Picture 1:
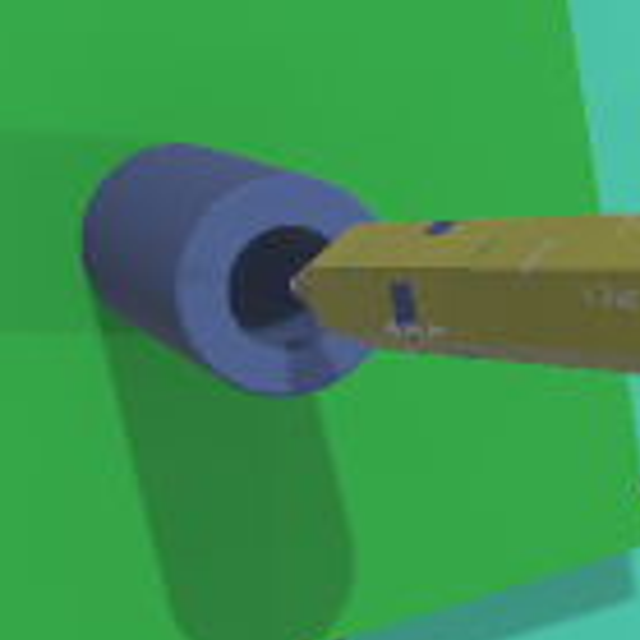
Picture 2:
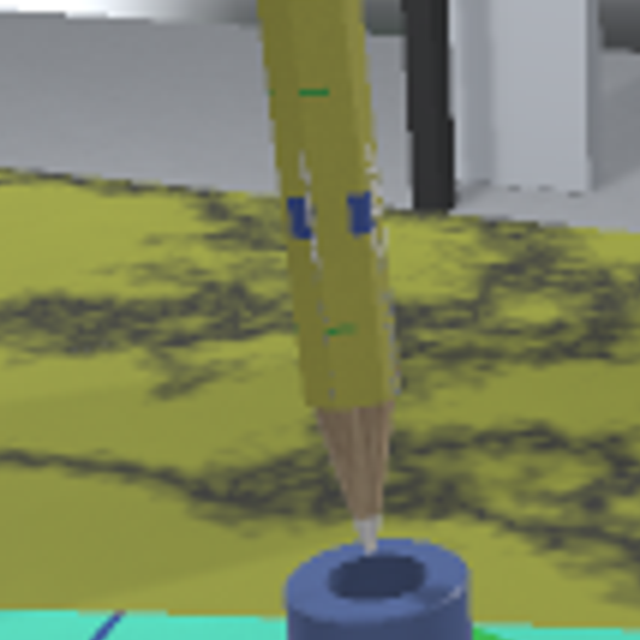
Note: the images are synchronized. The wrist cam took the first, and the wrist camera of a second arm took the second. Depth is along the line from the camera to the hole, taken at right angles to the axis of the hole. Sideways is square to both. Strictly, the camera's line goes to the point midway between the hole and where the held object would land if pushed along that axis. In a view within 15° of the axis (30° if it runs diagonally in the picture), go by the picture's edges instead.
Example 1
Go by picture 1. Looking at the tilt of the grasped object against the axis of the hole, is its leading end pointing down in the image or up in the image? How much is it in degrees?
7° down
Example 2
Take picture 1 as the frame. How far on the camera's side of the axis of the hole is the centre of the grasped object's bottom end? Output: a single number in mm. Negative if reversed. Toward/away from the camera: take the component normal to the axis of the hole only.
+1
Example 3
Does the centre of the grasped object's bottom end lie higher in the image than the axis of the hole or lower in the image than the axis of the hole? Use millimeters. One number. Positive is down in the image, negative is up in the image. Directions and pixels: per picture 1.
0
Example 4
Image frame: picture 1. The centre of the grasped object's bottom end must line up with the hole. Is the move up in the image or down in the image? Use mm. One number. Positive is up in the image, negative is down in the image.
0
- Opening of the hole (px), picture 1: x=289, y=287
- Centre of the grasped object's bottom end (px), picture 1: x=295, y=285
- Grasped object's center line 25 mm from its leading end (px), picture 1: x=399, y=288
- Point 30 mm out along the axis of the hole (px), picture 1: x=407, y=338
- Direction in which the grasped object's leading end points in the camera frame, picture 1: [-0.51, 0.00, 0.86]
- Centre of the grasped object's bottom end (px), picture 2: x=370, y=552
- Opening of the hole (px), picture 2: x=377, y=576
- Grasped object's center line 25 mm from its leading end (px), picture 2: x=345, y=327
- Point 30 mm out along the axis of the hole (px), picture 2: x=361, y=314
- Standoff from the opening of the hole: 3 mm
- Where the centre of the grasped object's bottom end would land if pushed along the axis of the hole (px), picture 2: x=371, y=576
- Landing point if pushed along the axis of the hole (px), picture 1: x=285, y=280
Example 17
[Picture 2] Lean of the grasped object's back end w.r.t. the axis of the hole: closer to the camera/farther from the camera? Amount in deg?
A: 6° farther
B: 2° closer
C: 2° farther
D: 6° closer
A
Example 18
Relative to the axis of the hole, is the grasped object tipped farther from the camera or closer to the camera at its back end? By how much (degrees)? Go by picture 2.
6° farther
